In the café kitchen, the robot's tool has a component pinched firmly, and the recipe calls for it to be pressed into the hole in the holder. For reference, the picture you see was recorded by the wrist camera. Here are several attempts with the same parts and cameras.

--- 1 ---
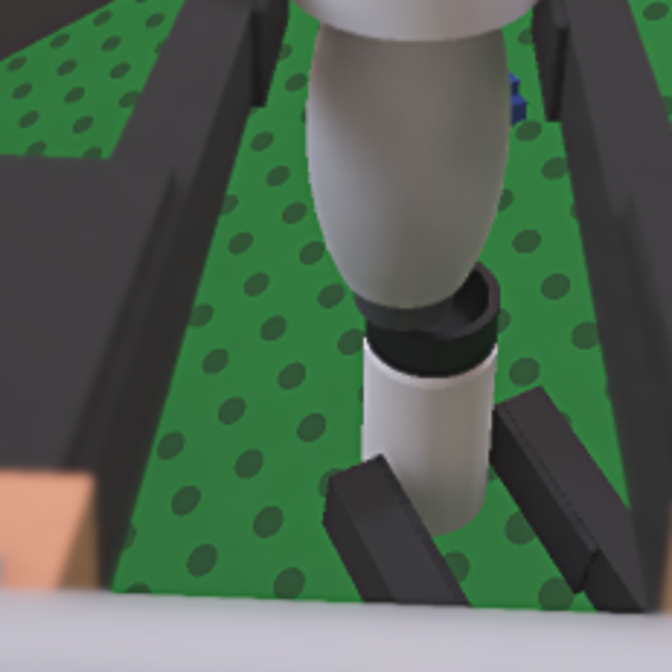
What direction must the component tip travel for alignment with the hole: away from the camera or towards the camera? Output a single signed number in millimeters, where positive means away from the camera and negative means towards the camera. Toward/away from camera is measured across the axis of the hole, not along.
2.2
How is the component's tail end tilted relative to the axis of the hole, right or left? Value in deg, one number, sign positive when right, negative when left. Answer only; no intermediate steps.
0
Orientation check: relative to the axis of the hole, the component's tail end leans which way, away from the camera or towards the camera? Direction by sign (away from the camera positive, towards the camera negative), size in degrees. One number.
0
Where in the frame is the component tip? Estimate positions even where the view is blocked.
(403, 298)
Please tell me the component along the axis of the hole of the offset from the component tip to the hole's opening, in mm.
0.6 mm

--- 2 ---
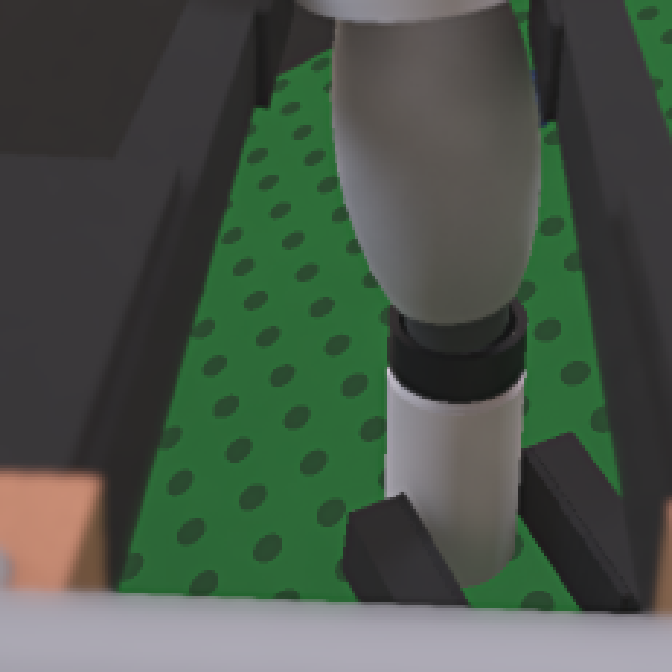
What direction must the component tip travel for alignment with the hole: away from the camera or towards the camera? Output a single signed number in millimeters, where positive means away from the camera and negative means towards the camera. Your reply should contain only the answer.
2.8
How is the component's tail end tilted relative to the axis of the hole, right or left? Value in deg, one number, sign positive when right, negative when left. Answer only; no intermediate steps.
-7
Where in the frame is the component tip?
(458, 322)
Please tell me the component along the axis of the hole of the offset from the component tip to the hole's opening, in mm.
1.0 mm

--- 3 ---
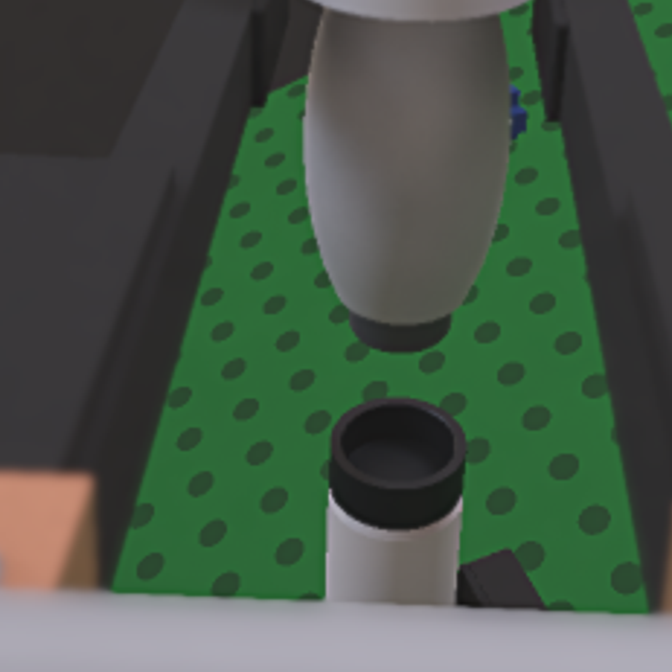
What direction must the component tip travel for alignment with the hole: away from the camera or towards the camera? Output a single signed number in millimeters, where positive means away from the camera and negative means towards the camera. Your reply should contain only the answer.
0.1
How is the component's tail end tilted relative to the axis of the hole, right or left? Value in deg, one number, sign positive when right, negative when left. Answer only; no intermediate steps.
-1
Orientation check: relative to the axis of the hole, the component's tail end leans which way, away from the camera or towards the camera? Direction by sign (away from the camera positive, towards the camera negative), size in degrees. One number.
0
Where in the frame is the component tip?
(400, 323)
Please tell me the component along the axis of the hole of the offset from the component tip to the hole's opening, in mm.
19.6 mm

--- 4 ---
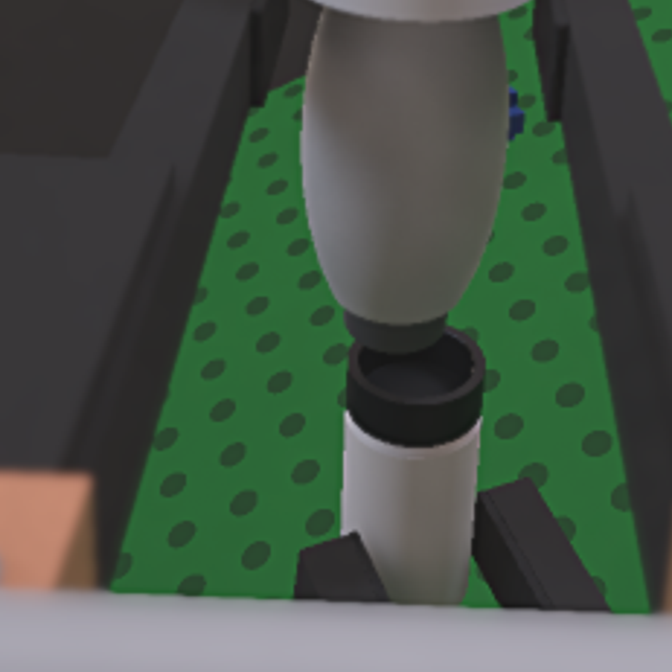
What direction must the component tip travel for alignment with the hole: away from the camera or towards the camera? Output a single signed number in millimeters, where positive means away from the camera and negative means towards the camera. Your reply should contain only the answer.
2.0
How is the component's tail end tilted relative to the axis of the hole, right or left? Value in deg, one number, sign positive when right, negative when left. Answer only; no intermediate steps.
0
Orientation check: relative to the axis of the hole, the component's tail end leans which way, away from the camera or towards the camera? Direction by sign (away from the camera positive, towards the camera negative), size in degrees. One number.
0
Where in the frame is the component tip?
(395, 323)
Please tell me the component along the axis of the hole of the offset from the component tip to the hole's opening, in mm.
7.2 mm

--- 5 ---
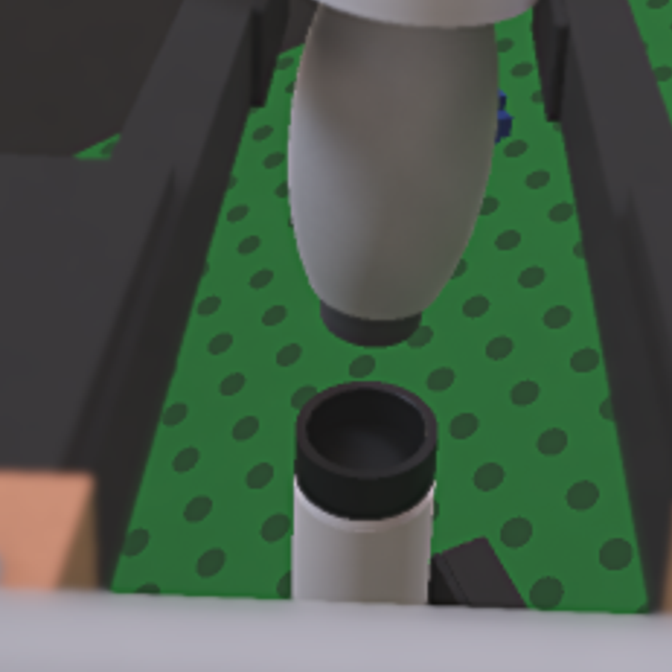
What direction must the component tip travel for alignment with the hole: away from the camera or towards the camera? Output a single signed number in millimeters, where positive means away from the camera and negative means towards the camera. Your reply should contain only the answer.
-7.7
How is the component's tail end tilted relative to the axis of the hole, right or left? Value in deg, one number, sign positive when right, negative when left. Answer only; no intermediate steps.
4
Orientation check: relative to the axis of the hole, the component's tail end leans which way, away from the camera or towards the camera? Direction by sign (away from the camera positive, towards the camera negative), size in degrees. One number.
0
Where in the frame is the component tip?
(370, 316)
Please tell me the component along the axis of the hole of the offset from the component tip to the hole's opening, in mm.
12.3 mm

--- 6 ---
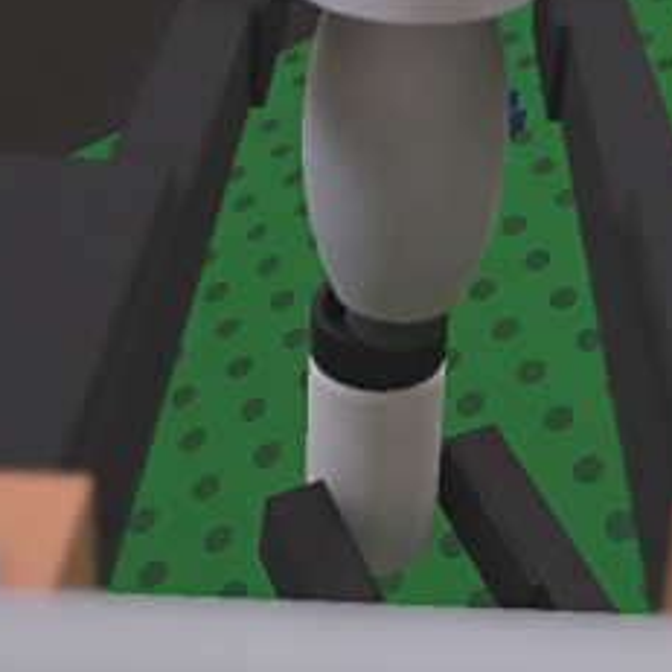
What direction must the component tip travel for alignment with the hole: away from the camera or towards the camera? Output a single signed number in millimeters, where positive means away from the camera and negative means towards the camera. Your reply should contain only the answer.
3.7
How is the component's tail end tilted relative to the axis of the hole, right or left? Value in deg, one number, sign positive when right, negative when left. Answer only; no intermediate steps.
0
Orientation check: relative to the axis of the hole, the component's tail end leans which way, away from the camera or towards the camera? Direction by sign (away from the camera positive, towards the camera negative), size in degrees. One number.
-1
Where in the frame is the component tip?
(397, 320)
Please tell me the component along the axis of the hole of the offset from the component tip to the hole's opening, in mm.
0.3 mm

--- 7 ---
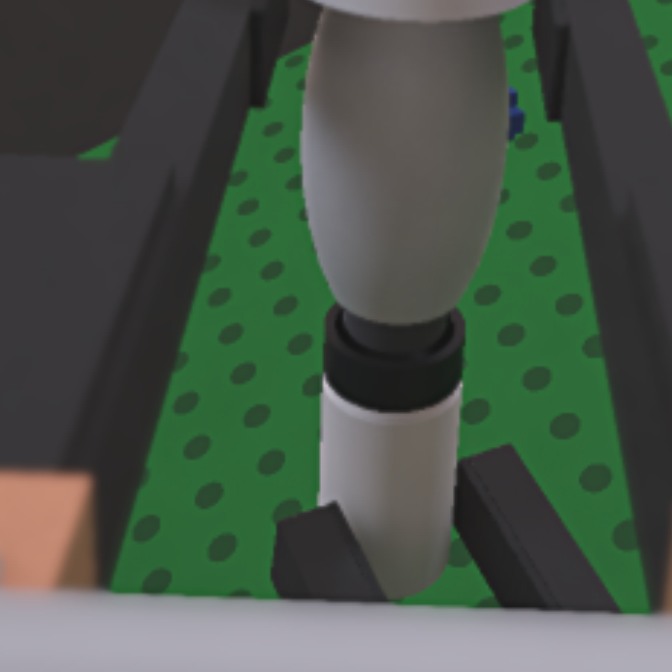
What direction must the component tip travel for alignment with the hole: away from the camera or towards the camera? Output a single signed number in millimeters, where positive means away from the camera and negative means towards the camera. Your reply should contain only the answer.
0.0
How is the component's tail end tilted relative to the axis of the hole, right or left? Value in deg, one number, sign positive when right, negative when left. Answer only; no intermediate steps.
0
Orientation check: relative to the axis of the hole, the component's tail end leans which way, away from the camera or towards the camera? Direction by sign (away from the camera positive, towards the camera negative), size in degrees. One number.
0
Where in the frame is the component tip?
(395, 323)
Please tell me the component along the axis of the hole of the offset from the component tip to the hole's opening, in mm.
0.1 mm

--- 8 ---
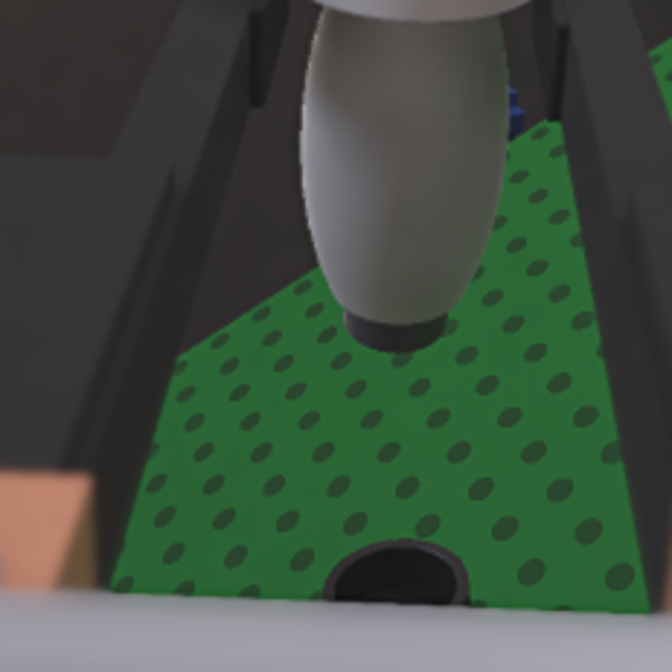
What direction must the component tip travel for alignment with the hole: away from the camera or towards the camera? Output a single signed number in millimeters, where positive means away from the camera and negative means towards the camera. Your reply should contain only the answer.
-14.0
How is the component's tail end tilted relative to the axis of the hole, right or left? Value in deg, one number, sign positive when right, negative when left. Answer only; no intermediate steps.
7
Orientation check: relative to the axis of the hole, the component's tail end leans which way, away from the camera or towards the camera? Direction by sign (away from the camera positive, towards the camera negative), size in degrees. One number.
-8
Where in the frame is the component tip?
(395, 323)
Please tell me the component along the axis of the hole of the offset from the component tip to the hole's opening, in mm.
30.2 mm
